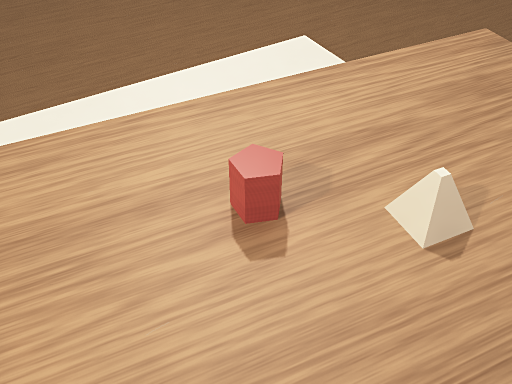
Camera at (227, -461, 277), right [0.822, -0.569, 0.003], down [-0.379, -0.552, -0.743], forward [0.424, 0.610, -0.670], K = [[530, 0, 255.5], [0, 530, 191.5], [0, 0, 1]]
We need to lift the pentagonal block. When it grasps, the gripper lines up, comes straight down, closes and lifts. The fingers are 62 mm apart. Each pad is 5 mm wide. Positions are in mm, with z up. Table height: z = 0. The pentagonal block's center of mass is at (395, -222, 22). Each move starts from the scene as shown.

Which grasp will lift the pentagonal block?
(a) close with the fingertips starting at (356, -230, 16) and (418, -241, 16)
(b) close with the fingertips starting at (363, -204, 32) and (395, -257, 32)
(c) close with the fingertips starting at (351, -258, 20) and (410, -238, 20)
(a)

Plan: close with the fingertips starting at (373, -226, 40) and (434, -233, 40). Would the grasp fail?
No

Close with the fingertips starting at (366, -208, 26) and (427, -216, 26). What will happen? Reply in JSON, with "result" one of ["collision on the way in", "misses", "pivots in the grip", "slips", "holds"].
{"result": "holds"}

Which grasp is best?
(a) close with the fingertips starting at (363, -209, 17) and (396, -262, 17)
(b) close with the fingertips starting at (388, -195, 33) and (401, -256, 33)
(b)

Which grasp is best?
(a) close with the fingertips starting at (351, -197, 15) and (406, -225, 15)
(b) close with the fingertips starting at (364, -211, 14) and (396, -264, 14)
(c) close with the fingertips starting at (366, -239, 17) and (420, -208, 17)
(c)
